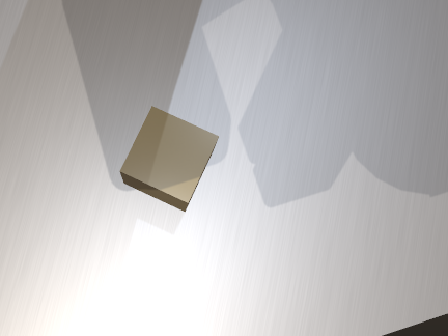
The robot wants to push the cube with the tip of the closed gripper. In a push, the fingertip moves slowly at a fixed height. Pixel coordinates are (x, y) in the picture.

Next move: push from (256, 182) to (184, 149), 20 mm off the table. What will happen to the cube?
It slides, and turns counterclockwise by about 45° (seen from above).
